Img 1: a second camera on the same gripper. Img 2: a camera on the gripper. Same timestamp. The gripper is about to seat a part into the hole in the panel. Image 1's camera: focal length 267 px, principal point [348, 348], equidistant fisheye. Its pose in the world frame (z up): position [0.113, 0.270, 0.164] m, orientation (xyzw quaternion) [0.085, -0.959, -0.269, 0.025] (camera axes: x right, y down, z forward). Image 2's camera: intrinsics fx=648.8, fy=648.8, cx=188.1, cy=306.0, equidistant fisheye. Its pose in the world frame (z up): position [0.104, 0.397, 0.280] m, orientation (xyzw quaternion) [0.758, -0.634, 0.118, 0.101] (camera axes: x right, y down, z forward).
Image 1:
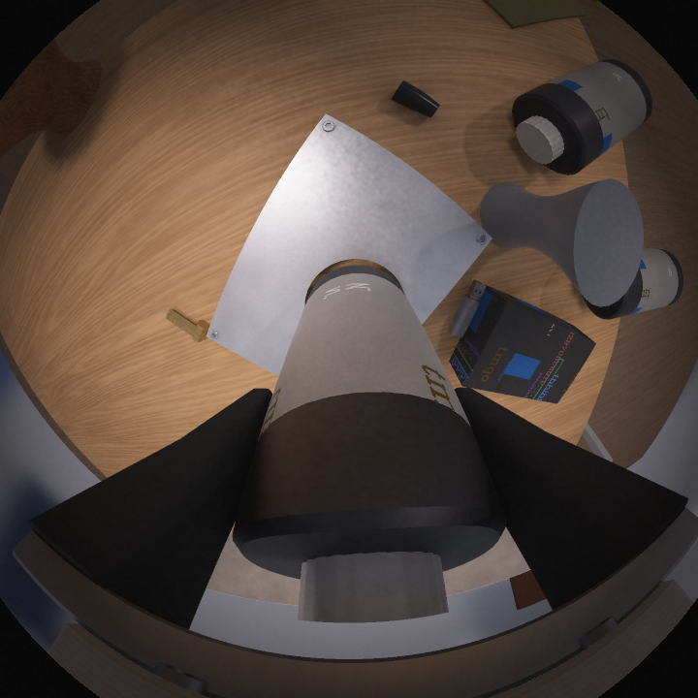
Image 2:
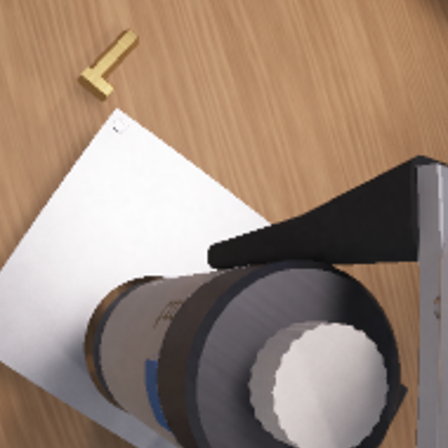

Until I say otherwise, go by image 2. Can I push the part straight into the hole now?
Yes. It's lined up and straight, so slide it straight in.
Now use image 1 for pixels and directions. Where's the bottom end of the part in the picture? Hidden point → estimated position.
[357, 313]
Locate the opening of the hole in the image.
[355, 309]
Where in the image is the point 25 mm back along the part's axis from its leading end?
[358, 335]
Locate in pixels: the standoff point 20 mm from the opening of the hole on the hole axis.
[356, 324]
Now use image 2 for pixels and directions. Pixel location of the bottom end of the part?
[160, 349]
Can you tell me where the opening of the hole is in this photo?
[154, 346]
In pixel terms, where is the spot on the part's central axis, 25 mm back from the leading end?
[179, 354]
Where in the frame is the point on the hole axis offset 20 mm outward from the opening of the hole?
[168, 350]
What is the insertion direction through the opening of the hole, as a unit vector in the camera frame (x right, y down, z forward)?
[-0.31, 0.00, 0.95]
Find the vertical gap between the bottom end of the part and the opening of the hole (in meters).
0.0079
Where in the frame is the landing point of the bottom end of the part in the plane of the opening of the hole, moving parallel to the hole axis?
[155, 348]
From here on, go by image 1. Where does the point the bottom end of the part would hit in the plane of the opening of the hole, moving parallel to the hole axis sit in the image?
[356, 308]
